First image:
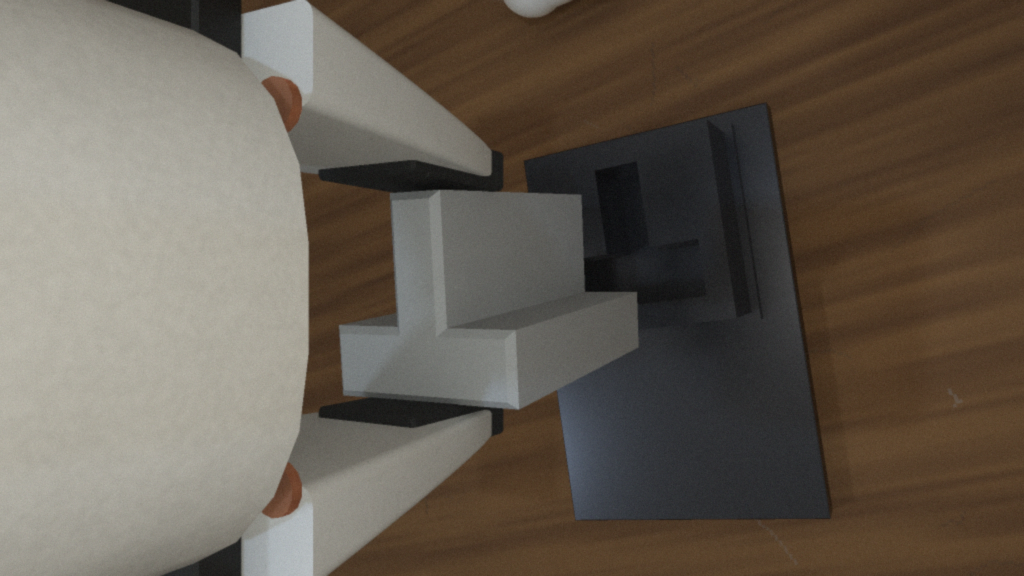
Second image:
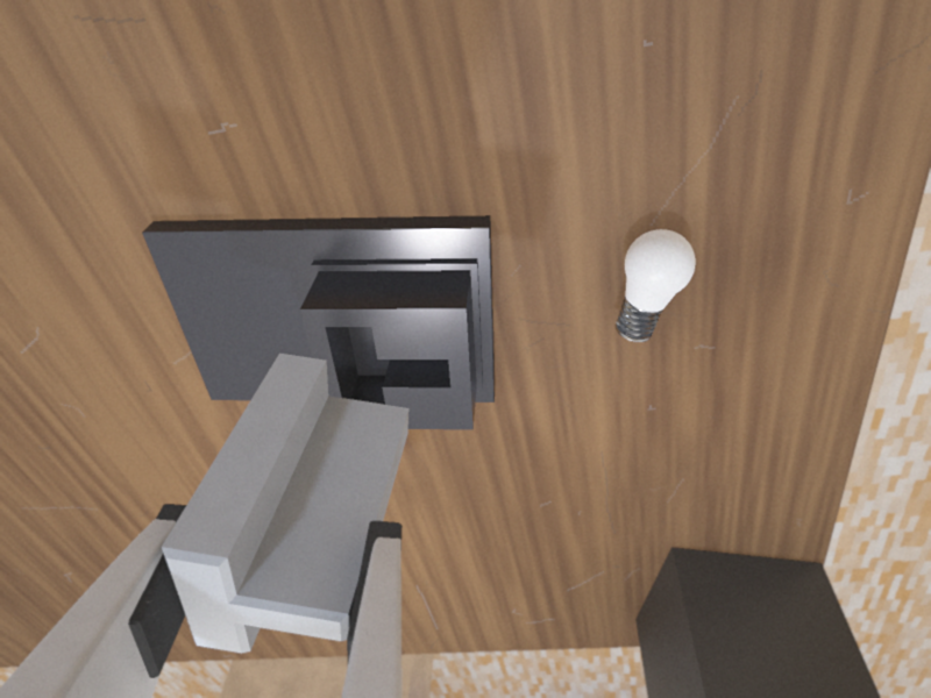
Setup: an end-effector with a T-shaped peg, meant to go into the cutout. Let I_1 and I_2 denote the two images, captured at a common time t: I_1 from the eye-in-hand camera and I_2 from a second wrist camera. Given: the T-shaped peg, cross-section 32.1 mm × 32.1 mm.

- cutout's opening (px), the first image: (625, 235)
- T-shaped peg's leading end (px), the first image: (566, 270)
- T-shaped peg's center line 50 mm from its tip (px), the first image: (442, 293)
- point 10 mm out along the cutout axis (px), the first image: (612, 234)
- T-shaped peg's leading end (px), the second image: (347, 408)
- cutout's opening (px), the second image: (392, 373)
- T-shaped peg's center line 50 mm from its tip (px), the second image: (276, 581)
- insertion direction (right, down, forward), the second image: [0.06, -0.62, 0.78]
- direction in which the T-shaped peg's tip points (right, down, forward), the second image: [0.12, -0.60, 0.79]
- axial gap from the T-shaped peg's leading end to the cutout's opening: 23 mm
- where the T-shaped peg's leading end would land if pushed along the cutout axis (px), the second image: (364, 354)
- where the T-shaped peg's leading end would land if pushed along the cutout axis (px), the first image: (602, 269)
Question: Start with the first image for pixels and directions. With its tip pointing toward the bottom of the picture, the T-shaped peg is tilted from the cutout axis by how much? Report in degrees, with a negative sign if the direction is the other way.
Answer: -3
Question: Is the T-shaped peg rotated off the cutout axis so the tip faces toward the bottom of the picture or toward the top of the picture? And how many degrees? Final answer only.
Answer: up, 3°
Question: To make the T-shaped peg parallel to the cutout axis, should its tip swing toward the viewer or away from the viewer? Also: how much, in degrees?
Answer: away, 1°
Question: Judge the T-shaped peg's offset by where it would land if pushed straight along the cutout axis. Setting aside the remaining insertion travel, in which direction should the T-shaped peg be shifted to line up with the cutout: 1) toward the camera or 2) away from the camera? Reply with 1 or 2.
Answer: 1
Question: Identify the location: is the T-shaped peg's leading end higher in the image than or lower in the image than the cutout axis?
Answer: lower
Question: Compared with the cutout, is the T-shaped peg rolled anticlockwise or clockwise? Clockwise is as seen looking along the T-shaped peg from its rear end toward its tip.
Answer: clockwise
